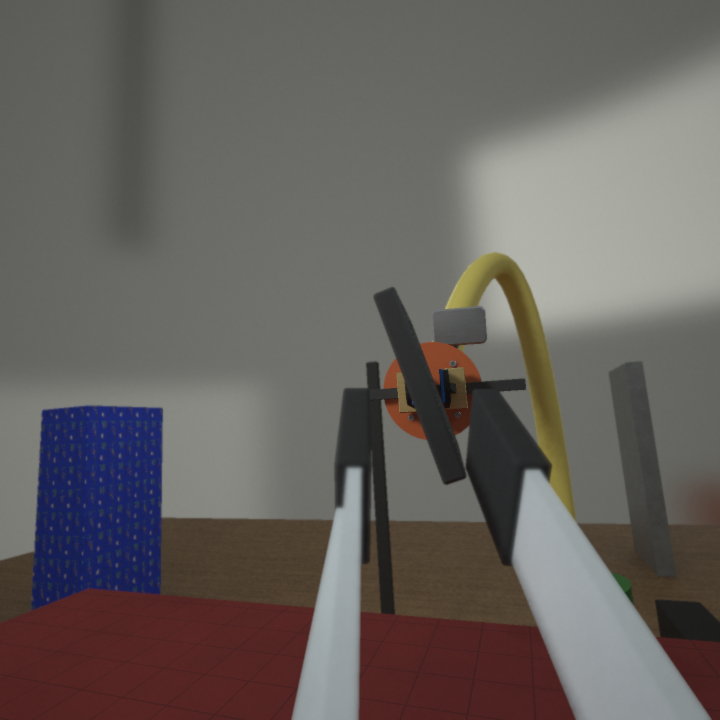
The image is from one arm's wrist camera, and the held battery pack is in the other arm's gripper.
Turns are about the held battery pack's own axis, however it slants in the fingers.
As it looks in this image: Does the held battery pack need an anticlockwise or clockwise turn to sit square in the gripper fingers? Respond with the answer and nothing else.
clockwise
